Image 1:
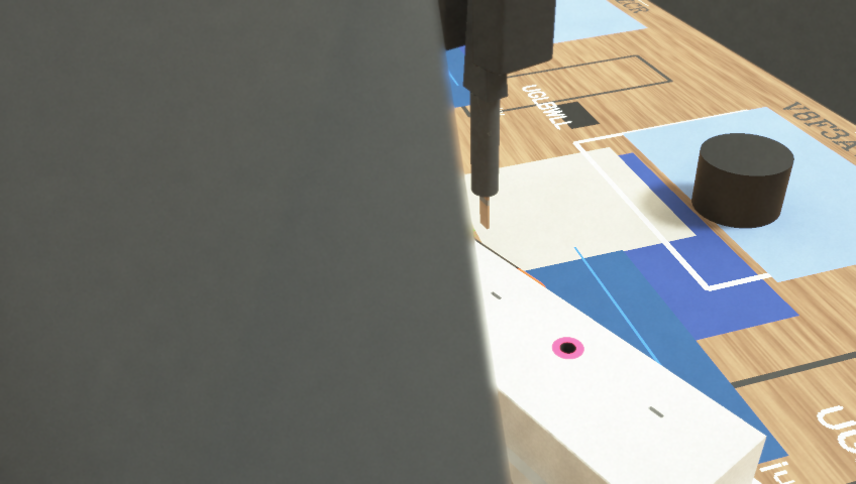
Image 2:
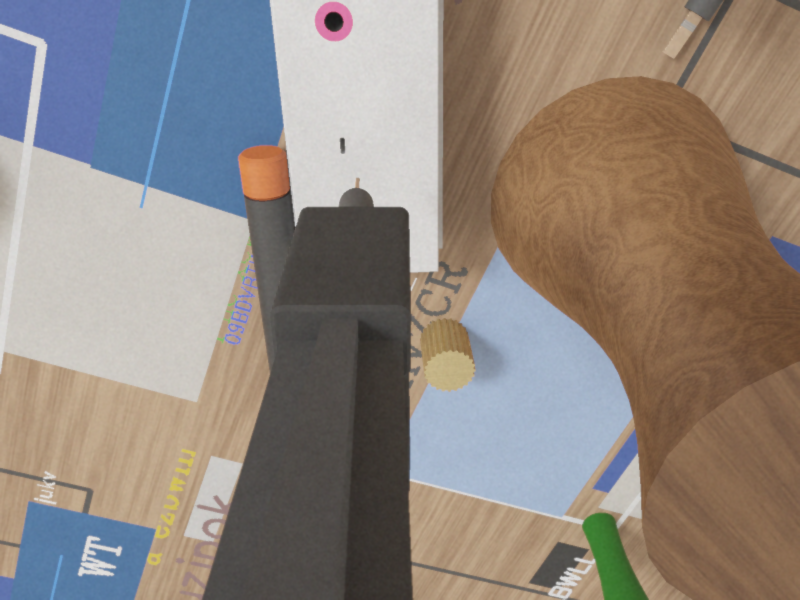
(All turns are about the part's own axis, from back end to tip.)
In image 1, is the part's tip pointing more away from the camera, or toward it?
Away
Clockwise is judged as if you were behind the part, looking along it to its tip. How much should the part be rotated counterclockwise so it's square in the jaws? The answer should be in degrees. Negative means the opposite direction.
7
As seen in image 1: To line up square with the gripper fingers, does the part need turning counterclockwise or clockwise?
Counterclockwise
